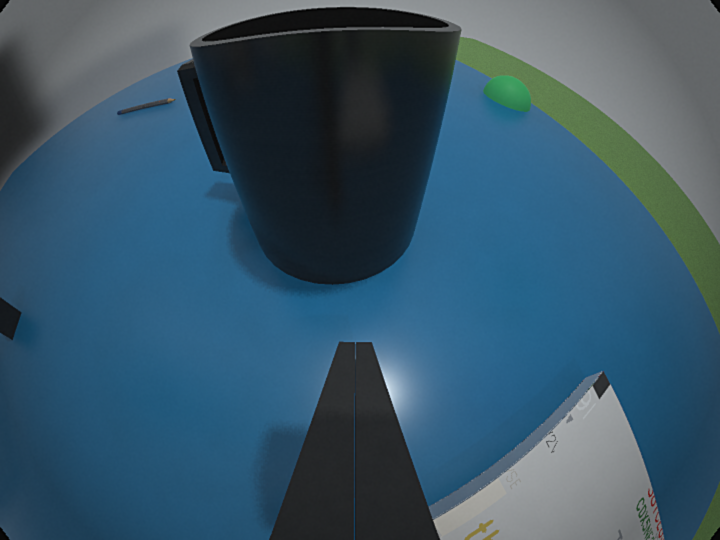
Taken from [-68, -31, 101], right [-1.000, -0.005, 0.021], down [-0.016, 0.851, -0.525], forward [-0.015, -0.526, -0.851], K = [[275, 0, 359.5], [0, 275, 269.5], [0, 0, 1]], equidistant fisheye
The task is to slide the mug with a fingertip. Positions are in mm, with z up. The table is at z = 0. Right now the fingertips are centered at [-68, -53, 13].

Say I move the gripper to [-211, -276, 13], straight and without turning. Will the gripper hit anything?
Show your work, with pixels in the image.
Path of the gripper's tip: [355, 355] to [507, 104]
Height above the table: 13 mm to 13 mm
Nothing is in the way.
Answer: No.
